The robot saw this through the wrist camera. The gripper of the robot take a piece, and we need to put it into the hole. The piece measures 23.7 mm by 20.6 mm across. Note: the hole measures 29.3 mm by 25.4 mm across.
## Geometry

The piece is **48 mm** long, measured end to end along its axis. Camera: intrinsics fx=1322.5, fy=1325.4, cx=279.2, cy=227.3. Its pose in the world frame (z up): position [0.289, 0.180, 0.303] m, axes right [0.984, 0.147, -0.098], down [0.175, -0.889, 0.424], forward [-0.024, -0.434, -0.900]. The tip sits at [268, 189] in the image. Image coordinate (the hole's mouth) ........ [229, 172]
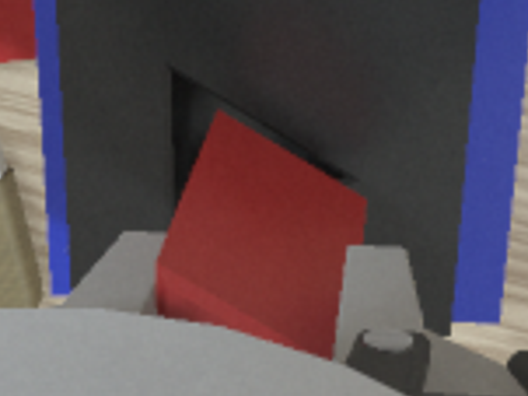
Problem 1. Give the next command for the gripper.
Shift the piece 6.0 mm left and 2.6 mm away from the camera. Then guide it straight in.
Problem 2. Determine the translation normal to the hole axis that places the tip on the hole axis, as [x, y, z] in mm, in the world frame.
[-6.3, -1.8, 0.0]
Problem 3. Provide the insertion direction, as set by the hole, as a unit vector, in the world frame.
[0.00, 0.00, -1.00]
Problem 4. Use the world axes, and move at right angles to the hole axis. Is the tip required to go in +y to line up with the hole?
No
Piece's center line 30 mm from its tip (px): [241, 291]
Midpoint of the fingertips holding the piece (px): [261, 310]
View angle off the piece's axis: 24.3 degrees
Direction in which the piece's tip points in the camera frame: [0.10, -0.42, 0.90]
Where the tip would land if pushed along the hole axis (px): [273, 168]
